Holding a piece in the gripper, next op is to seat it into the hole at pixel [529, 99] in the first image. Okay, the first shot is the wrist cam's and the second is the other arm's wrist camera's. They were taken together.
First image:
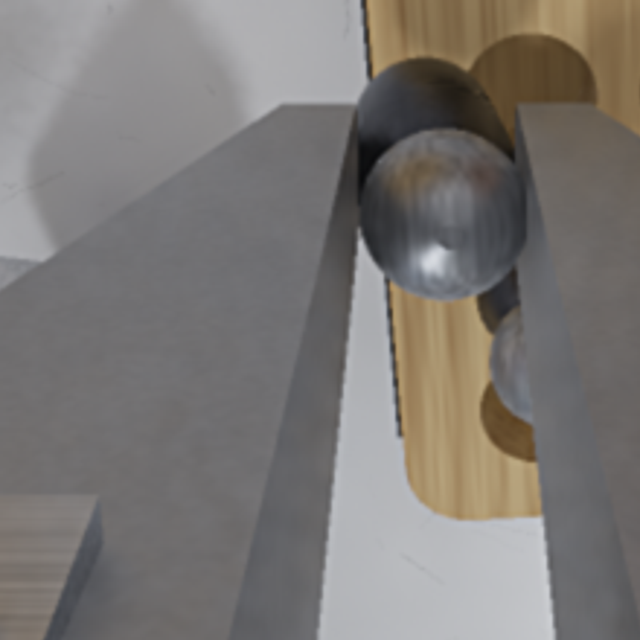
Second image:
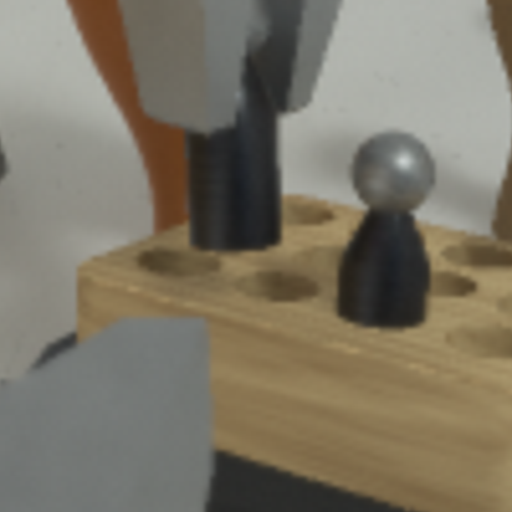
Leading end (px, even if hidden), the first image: [423, 126]
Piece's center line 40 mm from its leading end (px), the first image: [444, 215]
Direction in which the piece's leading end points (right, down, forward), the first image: [-0.06, -0.21, 0.98]
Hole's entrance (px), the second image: [276, 286]
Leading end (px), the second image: [236, 244]
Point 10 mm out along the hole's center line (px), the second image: [279, 236]
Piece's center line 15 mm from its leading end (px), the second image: [232, 161]
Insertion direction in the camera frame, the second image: [-0.08, 0.93, 0.37]
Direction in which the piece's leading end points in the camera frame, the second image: [0.01, 0.96, 0.27]
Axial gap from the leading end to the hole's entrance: 11.3 mm
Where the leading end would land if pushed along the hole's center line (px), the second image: [233, 303]
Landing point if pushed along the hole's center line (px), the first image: [423, 97]
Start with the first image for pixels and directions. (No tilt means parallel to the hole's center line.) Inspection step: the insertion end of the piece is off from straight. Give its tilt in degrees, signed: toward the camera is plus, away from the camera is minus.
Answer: -8°
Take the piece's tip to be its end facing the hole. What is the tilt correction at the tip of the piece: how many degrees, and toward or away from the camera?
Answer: 8° toward the camera
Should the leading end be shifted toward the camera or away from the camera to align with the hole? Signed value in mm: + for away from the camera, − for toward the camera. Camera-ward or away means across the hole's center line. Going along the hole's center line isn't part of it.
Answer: 2.1
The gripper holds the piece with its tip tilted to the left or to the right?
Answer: The tip is tilted to the left.
